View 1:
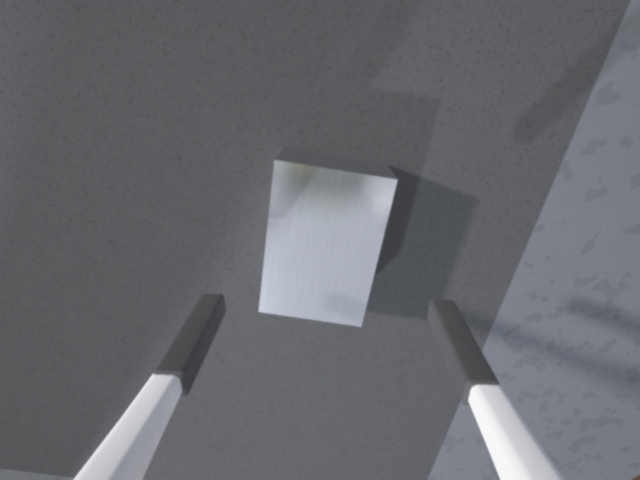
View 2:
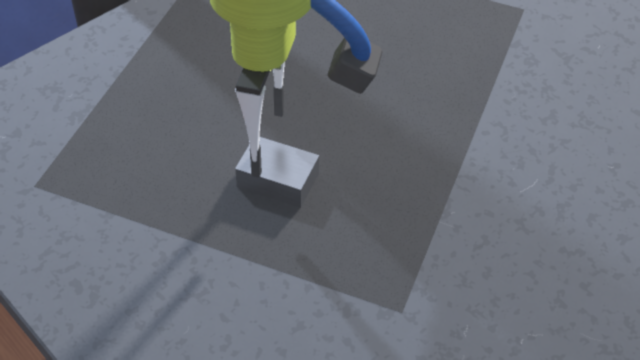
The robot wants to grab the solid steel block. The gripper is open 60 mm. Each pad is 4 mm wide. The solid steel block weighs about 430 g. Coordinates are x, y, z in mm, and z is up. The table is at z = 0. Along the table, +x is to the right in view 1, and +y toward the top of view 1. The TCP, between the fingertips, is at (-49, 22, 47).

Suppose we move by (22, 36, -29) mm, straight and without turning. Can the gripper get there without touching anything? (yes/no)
no
